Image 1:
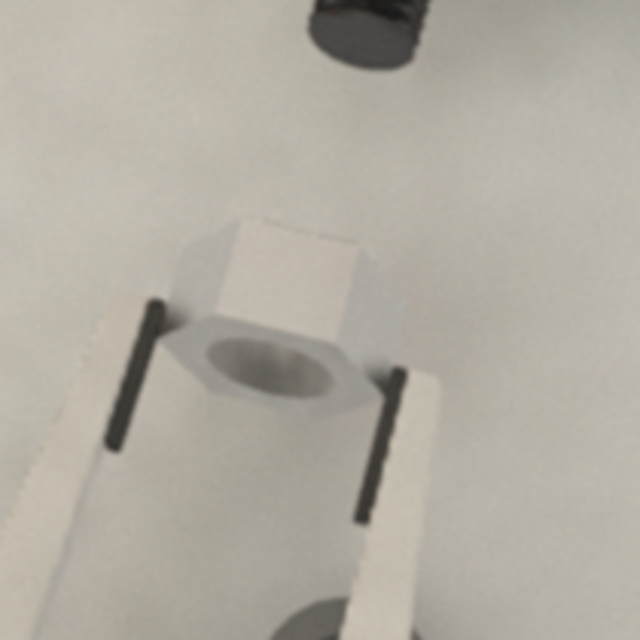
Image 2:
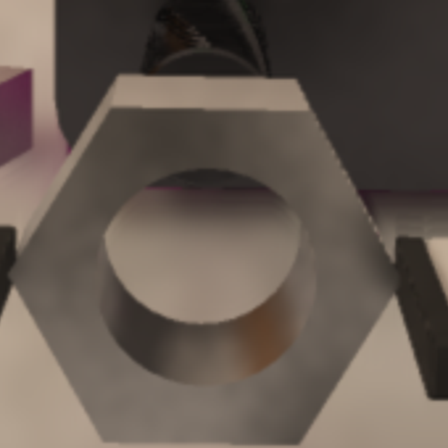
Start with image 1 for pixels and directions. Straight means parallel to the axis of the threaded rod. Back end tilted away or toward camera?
toward
